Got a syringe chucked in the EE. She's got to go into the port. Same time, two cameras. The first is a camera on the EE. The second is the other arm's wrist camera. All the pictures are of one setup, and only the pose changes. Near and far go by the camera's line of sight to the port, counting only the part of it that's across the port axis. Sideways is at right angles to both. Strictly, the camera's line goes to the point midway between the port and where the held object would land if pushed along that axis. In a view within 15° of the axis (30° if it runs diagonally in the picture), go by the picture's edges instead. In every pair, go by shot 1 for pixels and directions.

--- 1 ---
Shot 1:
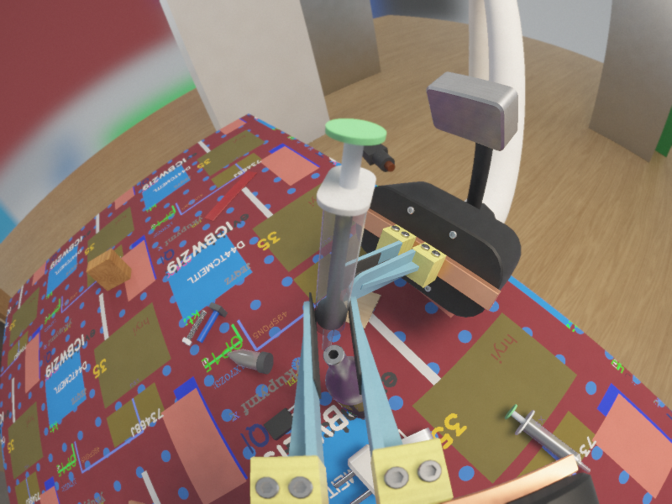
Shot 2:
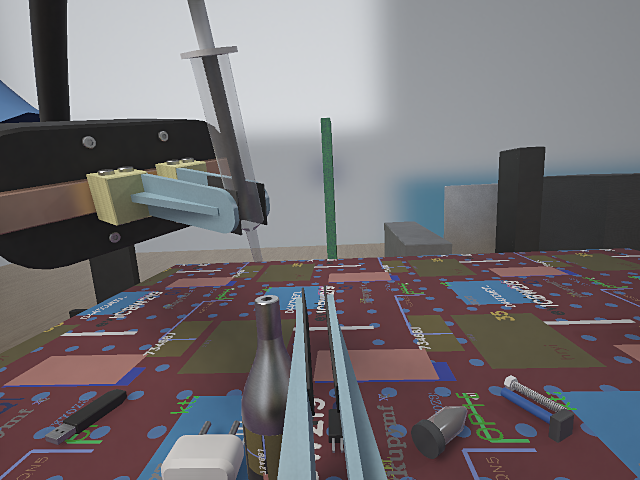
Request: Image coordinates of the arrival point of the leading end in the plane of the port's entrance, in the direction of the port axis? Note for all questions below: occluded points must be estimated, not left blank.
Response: (334, 360)

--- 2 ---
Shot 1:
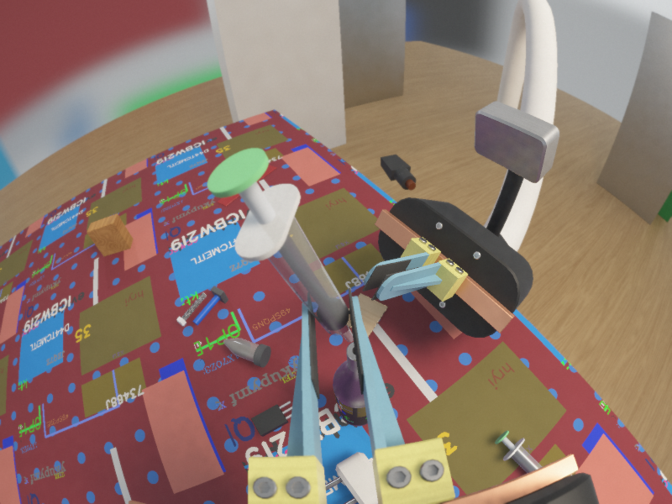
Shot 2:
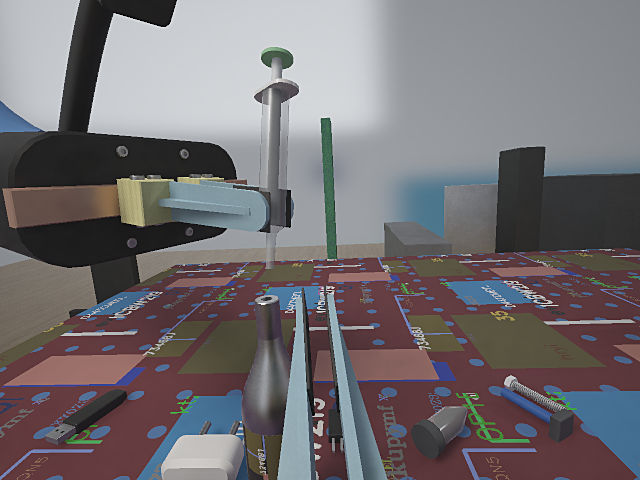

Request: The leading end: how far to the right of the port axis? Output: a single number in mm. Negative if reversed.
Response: -3

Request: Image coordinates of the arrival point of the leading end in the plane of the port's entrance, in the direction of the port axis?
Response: (351, 350)

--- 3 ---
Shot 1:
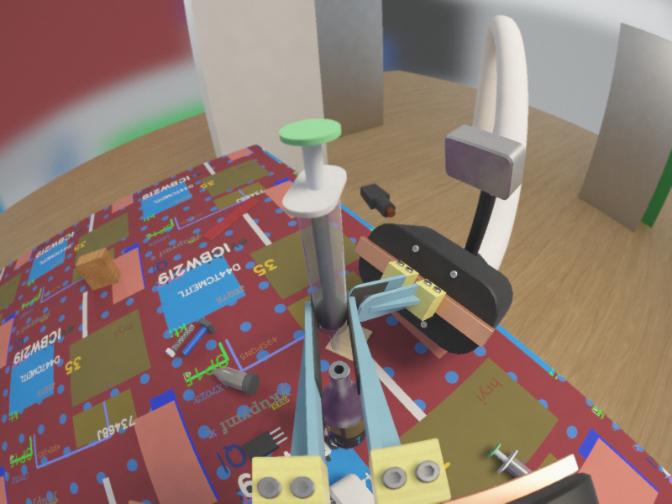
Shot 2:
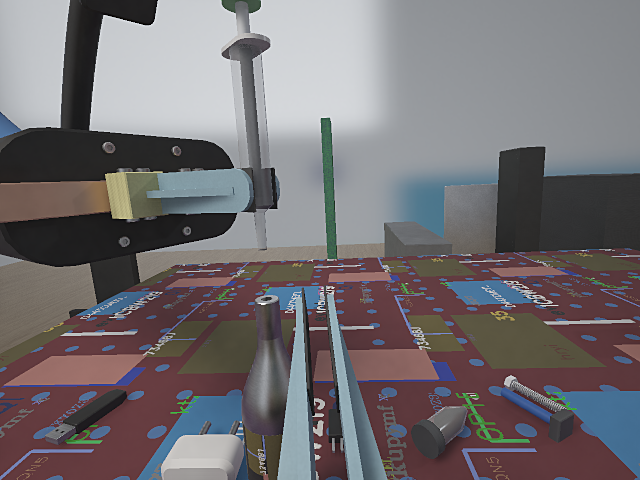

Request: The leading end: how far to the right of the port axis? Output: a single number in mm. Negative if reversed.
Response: 0

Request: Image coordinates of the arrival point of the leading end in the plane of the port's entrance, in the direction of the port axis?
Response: (339, 369)

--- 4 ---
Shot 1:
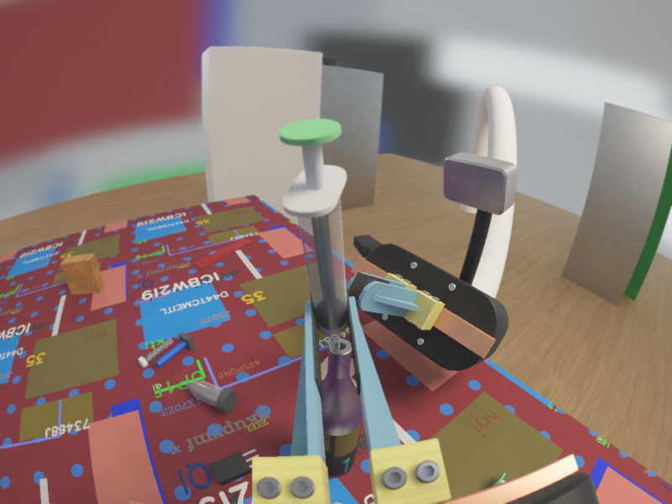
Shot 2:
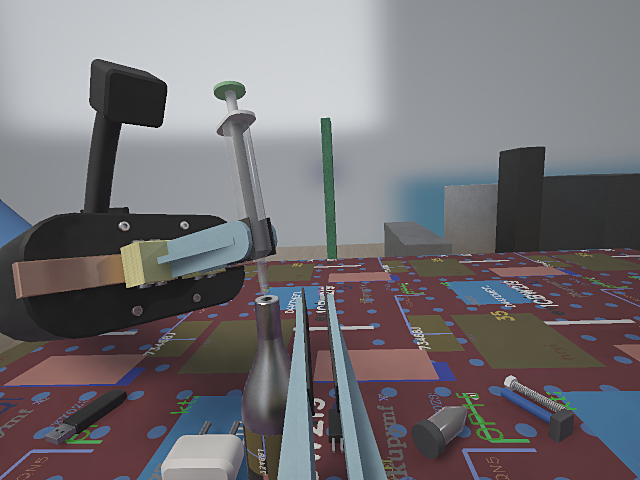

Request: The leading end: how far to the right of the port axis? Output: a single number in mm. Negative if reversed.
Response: -2

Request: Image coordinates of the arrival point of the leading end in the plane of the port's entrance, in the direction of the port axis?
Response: (335, 349)

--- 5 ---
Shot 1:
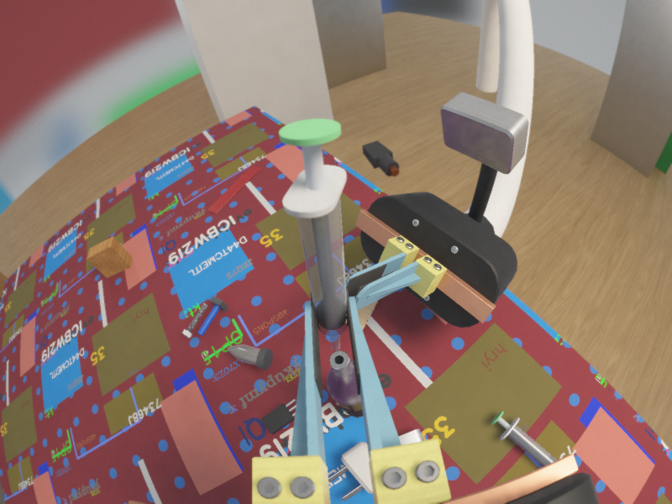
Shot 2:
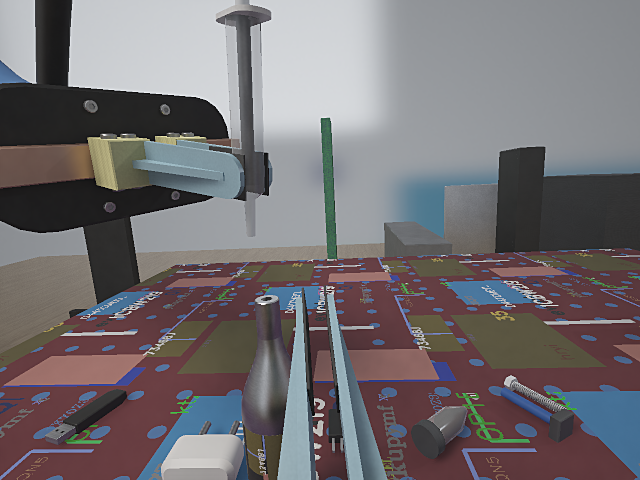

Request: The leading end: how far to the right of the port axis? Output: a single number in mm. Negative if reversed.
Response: 1

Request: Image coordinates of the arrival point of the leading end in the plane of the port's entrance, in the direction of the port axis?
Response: (344, 365)

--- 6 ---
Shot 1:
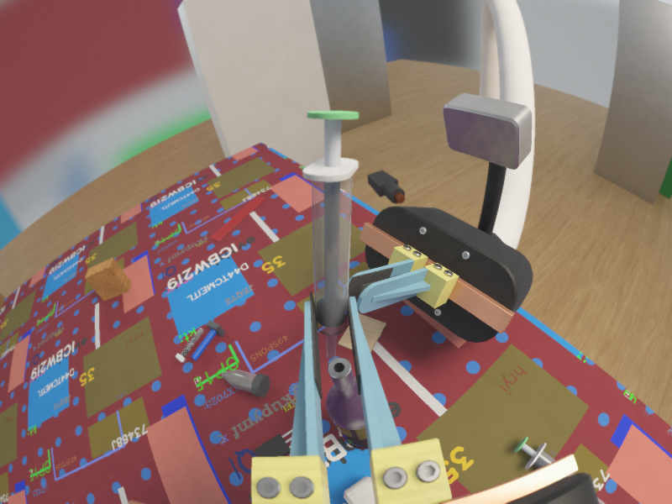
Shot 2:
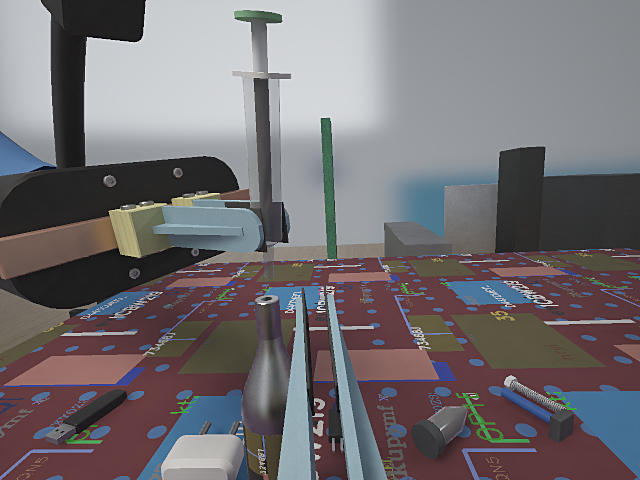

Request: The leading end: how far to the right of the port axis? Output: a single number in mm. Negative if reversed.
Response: -2

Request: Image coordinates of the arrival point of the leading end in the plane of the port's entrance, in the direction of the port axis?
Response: (335, 366)
